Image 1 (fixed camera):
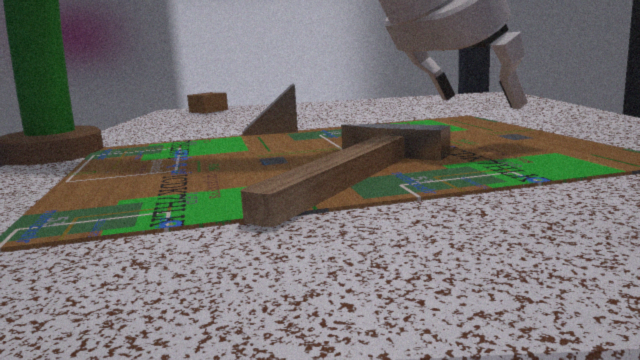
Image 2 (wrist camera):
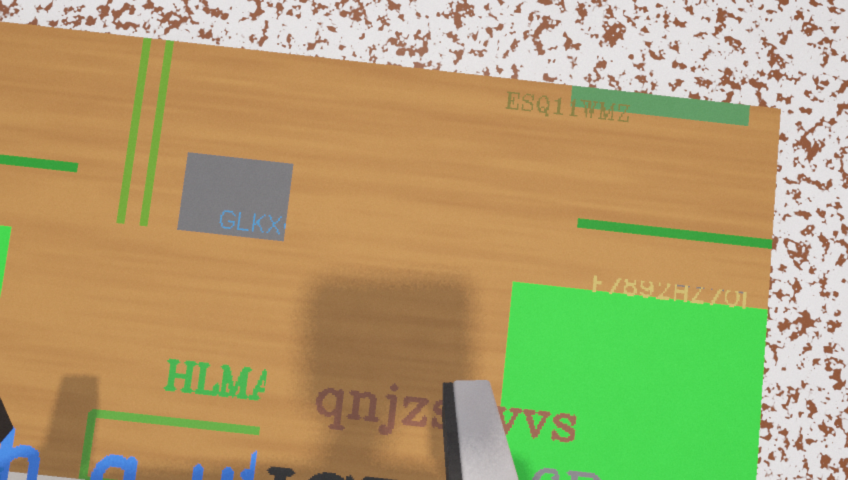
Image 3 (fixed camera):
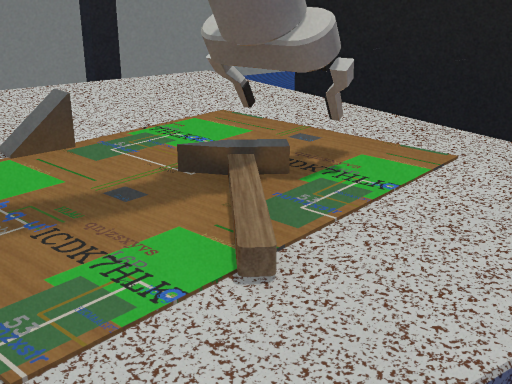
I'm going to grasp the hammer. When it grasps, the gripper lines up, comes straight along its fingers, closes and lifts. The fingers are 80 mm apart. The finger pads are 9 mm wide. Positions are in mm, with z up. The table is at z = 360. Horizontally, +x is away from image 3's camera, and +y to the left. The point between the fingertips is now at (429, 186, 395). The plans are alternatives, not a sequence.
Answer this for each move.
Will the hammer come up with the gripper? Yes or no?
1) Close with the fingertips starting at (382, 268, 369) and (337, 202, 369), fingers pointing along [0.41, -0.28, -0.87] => No
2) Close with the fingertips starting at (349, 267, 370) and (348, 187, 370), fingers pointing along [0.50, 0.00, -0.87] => Yes
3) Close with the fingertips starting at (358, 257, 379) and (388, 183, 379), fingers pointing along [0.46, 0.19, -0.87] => No
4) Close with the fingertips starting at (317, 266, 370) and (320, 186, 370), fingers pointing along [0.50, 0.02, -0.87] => Yes
